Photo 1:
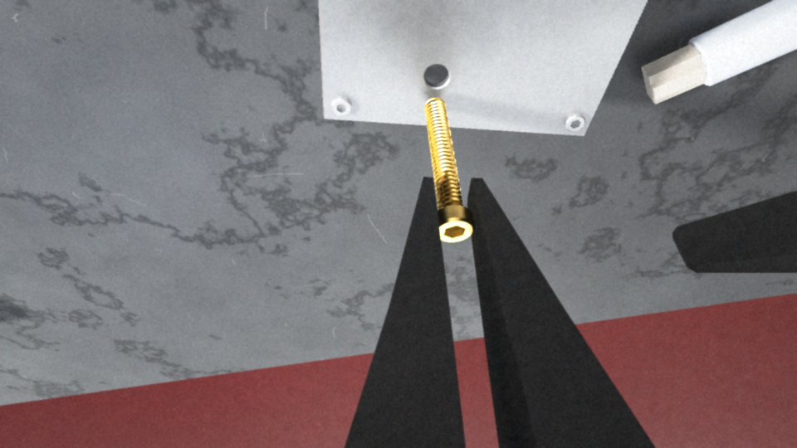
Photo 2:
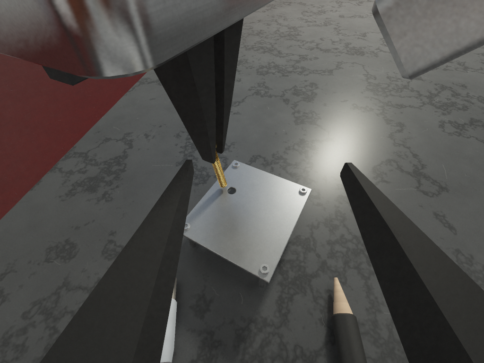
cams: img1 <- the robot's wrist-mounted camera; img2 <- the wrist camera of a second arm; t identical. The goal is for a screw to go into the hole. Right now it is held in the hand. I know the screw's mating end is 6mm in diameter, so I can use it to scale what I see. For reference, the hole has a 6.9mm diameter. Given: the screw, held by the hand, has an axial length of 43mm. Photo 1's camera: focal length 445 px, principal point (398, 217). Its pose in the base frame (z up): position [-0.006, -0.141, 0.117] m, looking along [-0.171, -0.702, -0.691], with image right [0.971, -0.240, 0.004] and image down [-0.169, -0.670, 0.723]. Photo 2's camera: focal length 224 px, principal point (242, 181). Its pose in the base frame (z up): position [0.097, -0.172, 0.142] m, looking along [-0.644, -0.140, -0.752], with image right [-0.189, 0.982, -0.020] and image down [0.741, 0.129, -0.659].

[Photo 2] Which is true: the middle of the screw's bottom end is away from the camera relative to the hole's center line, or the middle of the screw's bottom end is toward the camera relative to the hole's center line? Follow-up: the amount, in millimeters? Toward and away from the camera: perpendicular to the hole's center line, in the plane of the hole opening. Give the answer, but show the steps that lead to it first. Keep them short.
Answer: Photo 2: tip at (223, 185), hole at (231, 190)
Photo 1: tip at (434, 105), hole at (436, 76)
Let g be the gap along the axis, d the offset away from photo 2's camera, and s the offset to the right in photo 2
s ≈ -5.8 mm
In photo 2 it looks 4.9 mm out along the axis: 0.63 g + 0.78 d + 0.02 s = 4.9
In photo 1 it looks -1.5 mm across the axis (right is positive): -0.93 d - 0.37 s = -1.5
Solving: g = 3.1 mm, d = 3.9 mm
Final answer: away, 3.9 mm
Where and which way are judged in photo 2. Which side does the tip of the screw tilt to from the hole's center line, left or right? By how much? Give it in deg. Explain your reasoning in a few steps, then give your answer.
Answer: Tip at (223, 185)
20 mm back along its center line: (217, 167)
If it were straight, that would be at (221, 167)
The difference has a component of 3.8 px left
At about 1.4 px/mm, that's 3.8 / 1.4 = 2.7 mm
Its rear end leans asin(2.7 / 20) = 8° that way, so its tip points right
Final answer: right, 8 deg
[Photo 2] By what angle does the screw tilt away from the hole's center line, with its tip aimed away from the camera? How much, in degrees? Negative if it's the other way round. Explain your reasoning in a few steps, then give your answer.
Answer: If it were straight, the screw would be seen about 41° from end-on
It's seen about 43° from end-on
Its rear end leans 43 - 41 = 2° away from the camera, so its tip points toward the camera
Final answer: -2
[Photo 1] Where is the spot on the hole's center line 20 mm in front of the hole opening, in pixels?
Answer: (441, 118)
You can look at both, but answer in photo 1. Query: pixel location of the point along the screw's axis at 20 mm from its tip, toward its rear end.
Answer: (442, 156)
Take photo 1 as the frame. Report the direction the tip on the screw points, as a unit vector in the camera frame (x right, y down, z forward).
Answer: [-0.05, -0.81, 0.59]
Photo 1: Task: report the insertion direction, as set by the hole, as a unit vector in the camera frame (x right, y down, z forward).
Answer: [0.00, -0.72, 0.69]
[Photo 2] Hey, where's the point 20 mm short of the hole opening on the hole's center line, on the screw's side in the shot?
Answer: (230, 173)
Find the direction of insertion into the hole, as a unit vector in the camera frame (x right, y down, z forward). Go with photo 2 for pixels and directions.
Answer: [0.02, 0.66, 0.75]
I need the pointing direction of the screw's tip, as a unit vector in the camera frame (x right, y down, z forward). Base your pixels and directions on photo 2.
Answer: [0.16, 0.66, 0.74]
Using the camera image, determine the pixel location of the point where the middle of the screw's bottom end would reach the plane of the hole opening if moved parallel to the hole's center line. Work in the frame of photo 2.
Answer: (223, 187)
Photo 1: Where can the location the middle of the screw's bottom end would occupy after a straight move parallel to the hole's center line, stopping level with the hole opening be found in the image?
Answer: (434, 99)
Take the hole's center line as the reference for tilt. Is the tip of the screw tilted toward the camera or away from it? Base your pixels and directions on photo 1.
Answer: toward
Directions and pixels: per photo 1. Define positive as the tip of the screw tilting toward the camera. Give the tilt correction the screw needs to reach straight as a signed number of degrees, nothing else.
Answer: -8
